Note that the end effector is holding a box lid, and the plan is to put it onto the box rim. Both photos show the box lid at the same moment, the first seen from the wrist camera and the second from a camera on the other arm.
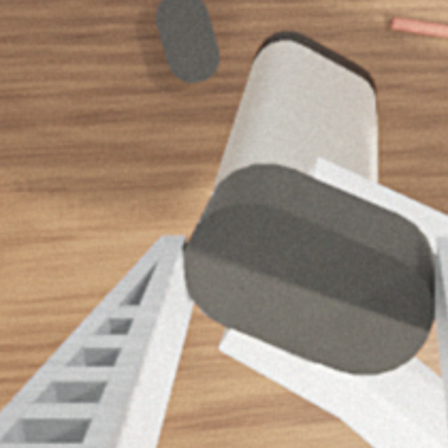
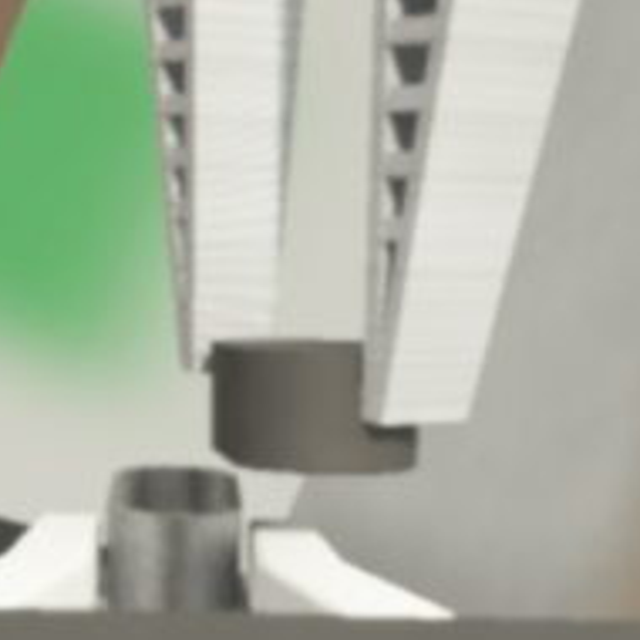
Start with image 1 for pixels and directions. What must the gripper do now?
Tilt the box lid's back end 4° right, pivoting on its leading end. Roll it 7° clockwise, as seen from its back end. Move the box lid 5.0 mm left and 15.4 mm to the far side. Then push it straight on.

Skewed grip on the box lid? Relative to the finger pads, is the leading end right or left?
right

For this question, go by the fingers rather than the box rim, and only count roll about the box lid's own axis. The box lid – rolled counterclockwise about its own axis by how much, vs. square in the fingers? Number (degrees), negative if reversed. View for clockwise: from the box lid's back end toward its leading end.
-23

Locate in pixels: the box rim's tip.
[280, 308]

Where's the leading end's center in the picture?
[319, 246]

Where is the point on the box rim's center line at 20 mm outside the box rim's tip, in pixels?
[268, 386]

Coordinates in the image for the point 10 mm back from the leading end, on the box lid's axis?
[311, 280]

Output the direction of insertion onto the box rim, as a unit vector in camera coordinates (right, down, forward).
[0.01, -0.49, 0.87]

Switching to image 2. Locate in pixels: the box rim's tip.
[174, 488]

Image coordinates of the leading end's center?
[308, 456]

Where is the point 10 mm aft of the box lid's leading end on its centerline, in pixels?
[310, 374]

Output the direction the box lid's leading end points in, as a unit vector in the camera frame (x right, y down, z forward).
[-0.01, 0.99, 0.12]

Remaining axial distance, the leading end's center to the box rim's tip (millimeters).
4.1 mm

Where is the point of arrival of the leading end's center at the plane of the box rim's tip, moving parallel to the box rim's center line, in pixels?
[307, 489]

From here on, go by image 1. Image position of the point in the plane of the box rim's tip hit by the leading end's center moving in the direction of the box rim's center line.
[321, 233]

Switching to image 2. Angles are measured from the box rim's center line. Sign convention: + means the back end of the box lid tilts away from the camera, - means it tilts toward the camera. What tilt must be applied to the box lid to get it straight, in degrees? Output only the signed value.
-4

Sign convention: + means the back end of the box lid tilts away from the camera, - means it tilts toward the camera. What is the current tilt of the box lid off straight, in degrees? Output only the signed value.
+4
